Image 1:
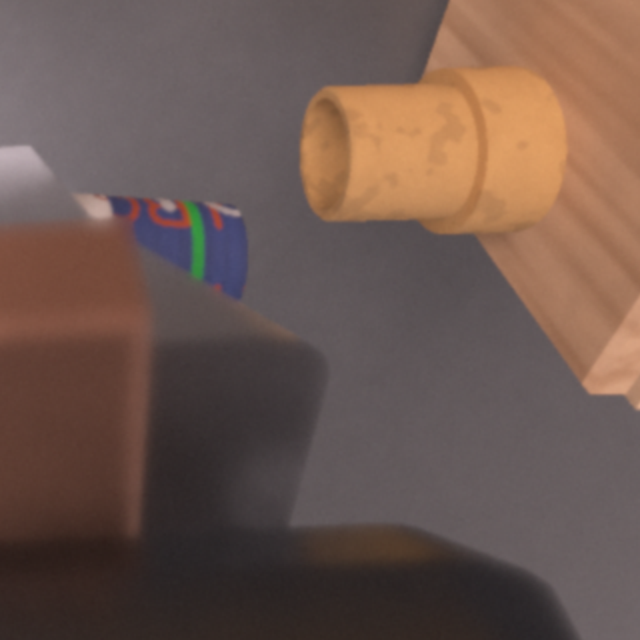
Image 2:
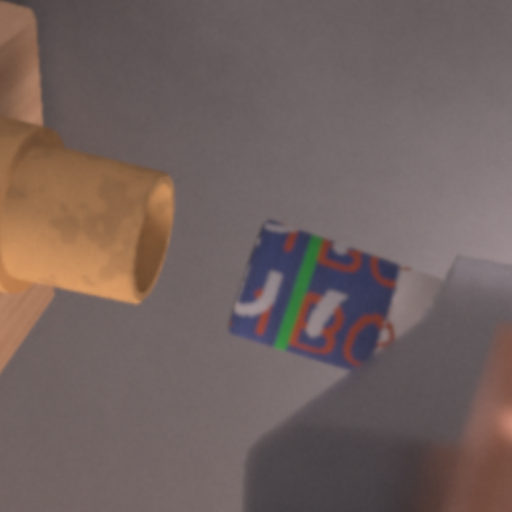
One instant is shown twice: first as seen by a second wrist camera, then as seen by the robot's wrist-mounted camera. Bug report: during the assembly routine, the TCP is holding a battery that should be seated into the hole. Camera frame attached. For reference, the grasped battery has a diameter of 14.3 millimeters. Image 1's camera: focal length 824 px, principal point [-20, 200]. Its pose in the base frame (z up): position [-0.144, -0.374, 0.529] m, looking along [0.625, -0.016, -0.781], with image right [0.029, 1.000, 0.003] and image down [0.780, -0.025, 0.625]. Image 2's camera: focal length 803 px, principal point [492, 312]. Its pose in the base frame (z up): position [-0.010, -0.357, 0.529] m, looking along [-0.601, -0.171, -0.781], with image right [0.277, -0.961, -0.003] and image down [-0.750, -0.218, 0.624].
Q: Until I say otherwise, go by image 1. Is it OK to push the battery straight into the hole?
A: No. Swing the battery's rear end 5° toward the bottom of the picture and 5° further from the camera, pivoting on its leading end. Move the battery 13.4 mm toward the top of the picture and 4.8 mm further from the camera. Then push it straight in.
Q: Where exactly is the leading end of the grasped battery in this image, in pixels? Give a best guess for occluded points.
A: [228, 260]
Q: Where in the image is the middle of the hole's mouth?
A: [323, 154]
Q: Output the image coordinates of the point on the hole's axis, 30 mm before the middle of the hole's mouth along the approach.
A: [96, 160]
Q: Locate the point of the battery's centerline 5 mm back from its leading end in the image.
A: [189, 258]
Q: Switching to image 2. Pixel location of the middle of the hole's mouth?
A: [154, 238]
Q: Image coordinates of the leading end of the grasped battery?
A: [246, 275]
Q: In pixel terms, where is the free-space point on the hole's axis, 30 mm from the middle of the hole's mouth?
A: [377, 289]
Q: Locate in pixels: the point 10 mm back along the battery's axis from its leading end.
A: [328, 302]
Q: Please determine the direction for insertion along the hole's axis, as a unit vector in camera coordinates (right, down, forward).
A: [-0.96, -0.22, -0.17]
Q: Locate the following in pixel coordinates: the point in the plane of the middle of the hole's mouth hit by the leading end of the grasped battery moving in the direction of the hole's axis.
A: [120, 246]
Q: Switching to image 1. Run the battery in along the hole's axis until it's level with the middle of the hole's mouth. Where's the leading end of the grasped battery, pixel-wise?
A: [342, 257]
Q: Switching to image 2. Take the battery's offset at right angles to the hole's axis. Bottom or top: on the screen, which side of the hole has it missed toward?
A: bottom
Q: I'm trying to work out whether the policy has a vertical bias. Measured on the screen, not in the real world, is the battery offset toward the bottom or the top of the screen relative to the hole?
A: Bottom
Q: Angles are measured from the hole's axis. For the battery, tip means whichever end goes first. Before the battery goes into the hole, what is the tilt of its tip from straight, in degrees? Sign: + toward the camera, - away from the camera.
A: +4°
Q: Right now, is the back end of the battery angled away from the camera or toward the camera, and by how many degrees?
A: Away from the camera, 4 degrees
